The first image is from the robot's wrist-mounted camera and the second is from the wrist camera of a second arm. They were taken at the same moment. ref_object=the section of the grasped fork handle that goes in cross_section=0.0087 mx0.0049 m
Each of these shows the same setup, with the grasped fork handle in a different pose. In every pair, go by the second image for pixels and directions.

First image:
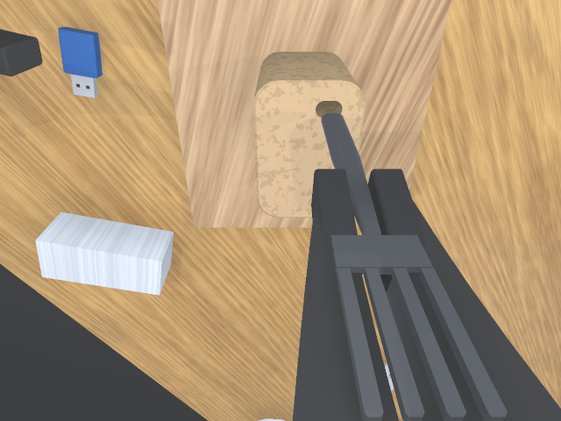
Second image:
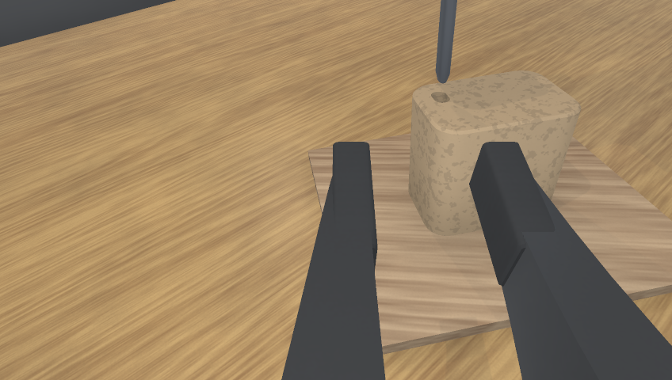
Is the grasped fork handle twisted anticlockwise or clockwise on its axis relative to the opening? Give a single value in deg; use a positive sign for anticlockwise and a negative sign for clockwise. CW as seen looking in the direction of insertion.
0
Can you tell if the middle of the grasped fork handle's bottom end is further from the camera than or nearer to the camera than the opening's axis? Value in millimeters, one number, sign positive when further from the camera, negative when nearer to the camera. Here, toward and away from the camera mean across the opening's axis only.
0
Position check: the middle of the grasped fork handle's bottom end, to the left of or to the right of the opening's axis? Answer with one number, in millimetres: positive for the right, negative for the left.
0
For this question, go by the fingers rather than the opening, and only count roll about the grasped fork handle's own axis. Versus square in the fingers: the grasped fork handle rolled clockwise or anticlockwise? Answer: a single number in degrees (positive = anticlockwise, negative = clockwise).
0
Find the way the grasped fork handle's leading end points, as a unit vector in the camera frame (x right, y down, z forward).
[0.08, 0.77, 0.64]

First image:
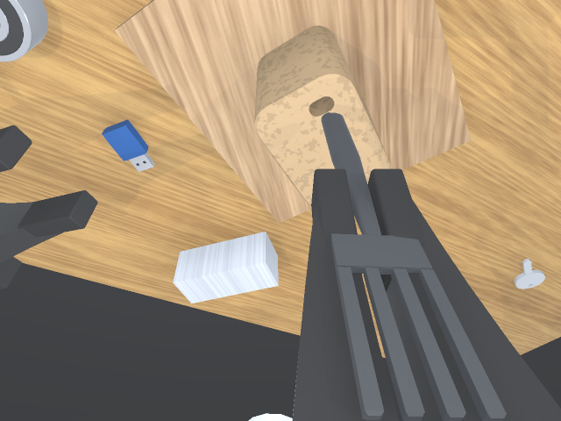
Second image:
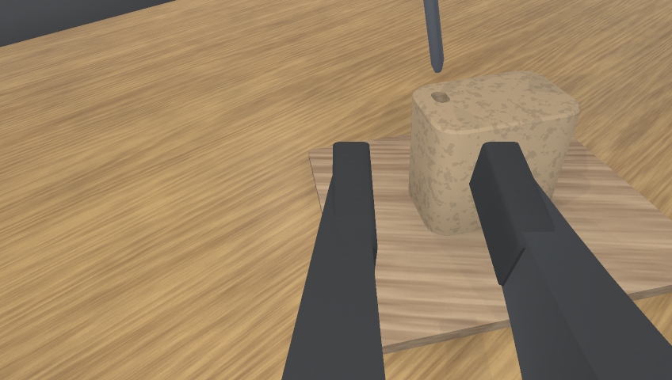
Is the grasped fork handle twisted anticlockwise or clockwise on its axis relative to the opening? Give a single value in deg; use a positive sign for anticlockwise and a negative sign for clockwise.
-33
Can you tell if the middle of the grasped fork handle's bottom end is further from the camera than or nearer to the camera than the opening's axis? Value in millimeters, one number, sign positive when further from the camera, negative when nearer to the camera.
3
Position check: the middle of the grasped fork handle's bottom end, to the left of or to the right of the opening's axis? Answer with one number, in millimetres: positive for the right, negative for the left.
-2
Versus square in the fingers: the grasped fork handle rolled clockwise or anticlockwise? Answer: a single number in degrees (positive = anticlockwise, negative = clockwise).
-2
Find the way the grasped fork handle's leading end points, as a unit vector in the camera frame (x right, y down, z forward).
[0.25, 0.77, 0.59]

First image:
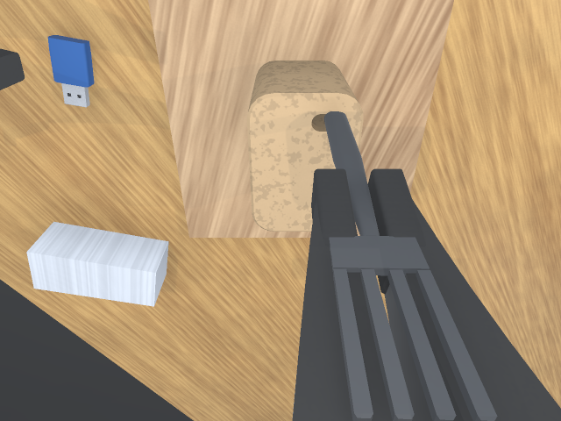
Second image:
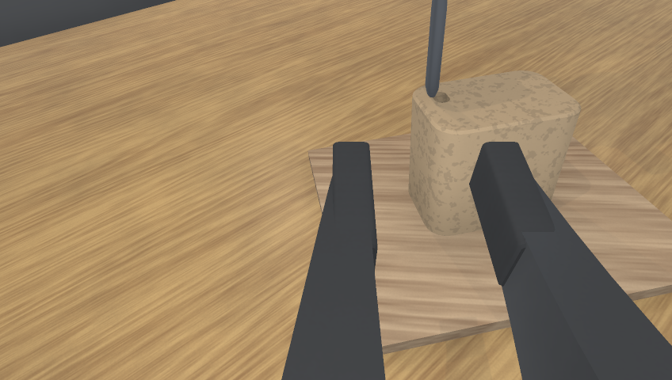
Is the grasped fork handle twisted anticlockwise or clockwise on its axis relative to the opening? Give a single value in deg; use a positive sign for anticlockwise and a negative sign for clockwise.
0
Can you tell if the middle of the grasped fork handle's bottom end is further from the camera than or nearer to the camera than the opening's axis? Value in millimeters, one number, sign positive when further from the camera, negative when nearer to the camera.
2
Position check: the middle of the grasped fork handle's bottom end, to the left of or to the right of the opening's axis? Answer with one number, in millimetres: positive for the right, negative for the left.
-4
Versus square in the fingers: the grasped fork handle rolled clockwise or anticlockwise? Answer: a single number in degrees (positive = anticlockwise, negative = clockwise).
0
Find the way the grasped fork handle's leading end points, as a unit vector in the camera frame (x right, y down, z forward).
[0.06, 0.76, 0.65]

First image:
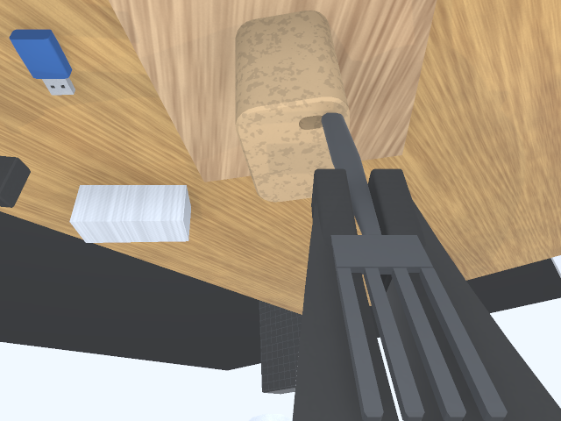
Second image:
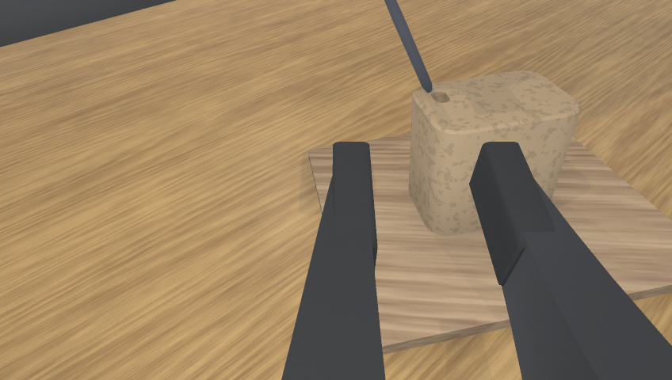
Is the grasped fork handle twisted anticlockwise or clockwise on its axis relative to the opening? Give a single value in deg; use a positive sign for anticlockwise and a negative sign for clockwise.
-9
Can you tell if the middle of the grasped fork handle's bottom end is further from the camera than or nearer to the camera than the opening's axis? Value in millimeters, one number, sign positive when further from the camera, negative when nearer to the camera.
6
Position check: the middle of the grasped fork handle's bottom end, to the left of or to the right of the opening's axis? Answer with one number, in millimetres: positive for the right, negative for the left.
-6
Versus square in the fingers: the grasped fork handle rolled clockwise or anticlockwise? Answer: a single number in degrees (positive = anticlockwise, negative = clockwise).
0
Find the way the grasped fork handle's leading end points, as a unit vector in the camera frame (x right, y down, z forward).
[0.47, 0.63, 0.62]

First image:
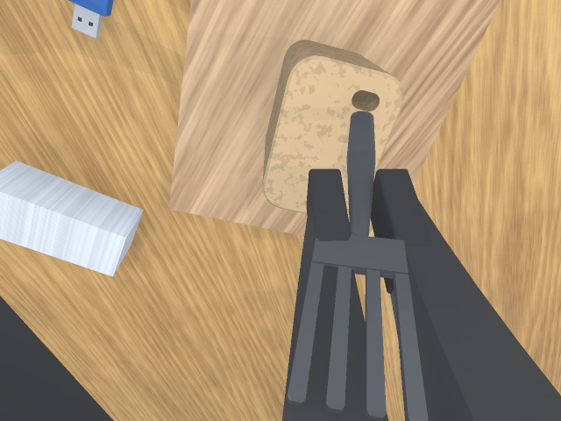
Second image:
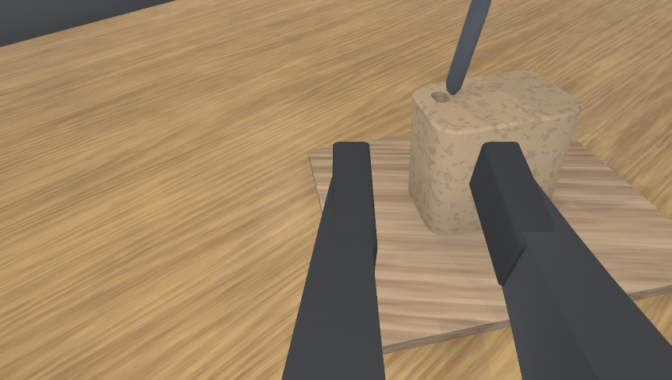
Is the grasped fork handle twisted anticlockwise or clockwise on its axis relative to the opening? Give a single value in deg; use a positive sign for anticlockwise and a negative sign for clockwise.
14
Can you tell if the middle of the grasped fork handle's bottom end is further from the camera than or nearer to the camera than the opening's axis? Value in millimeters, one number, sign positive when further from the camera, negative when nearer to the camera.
2
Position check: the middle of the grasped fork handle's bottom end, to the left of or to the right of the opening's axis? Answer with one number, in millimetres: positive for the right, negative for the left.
5
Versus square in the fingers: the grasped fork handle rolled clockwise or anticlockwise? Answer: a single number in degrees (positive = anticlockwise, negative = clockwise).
0
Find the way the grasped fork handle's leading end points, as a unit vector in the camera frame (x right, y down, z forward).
[-0.08, 0.66, 0.75]
